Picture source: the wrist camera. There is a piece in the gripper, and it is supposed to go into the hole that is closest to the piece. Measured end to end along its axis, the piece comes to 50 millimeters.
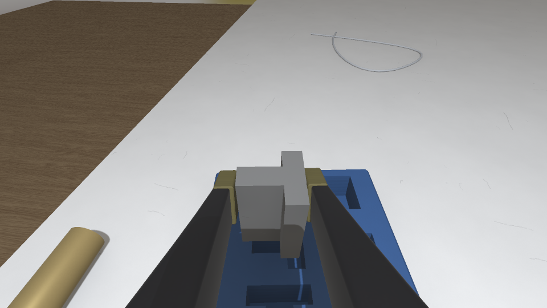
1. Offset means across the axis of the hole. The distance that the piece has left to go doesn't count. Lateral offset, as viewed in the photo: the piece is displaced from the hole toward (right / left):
Left
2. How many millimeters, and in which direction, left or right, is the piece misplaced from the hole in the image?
4.4 mm, left
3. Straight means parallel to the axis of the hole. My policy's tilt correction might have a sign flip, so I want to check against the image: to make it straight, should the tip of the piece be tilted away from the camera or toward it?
The tip should be tilted toward the camera.
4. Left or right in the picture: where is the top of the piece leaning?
Right
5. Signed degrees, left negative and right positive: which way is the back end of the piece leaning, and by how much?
+2°
